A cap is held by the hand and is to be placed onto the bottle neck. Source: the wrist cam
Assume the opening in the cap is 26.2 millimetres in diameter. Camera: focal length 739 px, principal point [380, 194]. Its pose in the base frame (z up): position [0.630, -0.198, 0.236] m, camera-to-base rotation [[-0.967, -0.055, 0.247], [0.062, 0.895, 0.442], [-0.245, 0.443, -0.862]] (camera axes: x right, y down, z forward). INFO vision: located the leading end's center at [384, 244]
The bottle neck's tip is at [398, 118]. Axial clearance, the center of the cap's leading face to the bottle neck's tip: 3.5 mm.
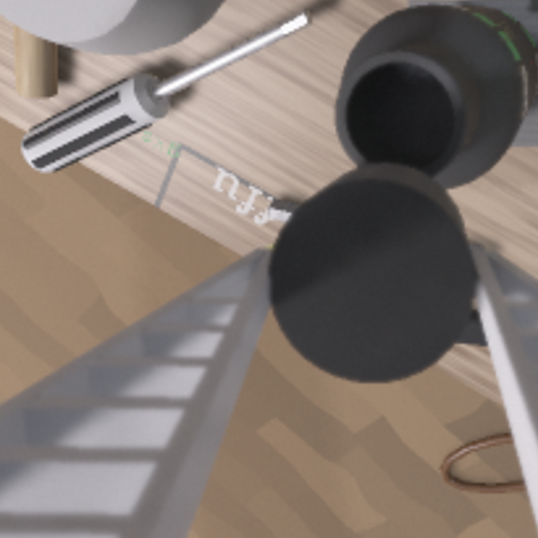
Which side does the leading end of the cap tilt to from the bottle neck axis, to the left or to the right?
Left

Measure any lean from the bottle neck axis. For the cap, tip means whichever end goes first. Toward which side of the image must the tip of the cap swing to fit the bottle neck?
Right

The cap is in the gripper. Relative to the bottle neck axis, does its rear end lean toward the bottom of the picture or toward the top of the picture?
Up

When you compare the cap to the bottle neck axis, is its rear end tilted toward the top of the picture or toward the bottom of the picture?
Up

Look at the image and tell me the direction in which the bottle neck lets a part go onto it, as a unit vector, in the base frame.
[0.00, 0.22, -0.98]

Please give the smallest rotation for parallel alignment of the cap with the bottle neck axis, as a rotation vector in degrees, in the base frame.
[-7, 10, 2]

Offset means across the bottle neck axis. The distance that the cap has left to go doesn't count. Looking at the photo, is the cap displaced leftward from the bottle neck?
Yes

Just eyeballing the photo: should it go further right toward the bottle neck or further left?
It should go further right.

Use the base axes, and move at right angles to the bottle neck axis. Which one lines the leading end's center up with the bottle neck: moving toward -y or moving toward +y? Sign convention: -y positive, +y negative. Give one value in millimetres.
23.1

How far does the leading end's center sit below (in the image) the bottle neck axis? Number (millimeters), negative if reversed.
23.7

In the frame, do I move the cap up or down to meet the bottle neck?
up

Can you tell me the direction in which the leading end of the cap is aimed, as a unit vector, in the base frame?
[0.18, 0.34, -0.92]

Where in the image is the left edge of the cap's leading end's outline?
[304, 240]

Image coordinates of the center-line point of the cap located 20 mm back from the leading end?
[376, 267]

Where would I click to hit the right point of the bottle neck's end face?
[464, 121]

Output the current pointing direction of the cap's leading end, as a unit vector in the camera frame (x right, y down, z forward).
[0.08, -0.12, 0.99]

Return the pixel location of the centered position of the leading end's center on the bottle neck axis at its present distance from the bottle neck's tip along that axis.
[394, 121]

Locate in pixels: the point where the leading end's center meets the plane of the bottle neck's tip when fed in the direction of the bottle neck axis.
[389, 239]
